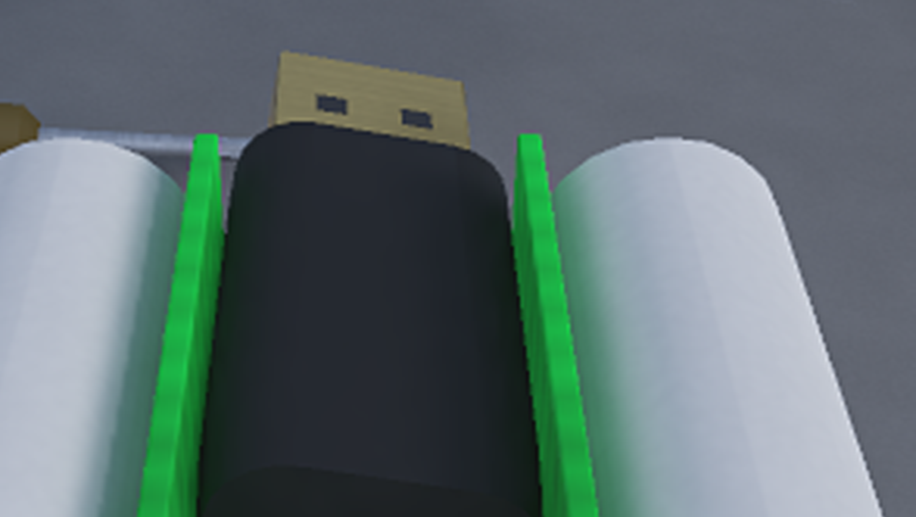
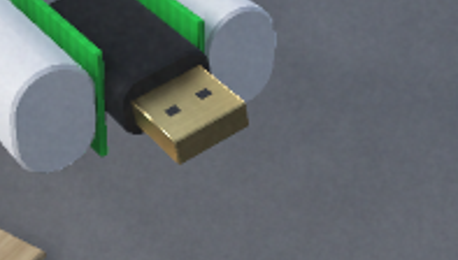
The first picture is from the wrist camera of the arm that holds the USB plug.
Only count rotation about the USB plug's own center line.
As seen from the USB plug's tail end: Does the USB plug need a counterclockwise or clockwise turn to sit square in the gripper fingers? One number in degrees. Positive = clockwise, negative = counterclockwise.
-11
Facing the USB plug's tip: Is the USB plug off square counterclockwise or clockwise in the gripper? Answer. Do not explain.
counterclockwise
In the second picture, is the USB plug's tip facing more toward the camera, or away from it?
toward
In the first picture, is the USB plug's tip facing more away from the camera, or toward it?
away
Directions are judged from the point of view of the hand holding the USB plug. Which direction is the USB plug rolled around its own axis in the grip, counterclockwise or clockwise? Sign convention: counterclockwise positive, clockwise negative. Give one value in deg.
-11
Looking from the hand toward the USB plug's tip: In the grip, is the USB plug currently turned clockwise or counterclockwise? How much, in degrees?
clockwise, 11 degrees
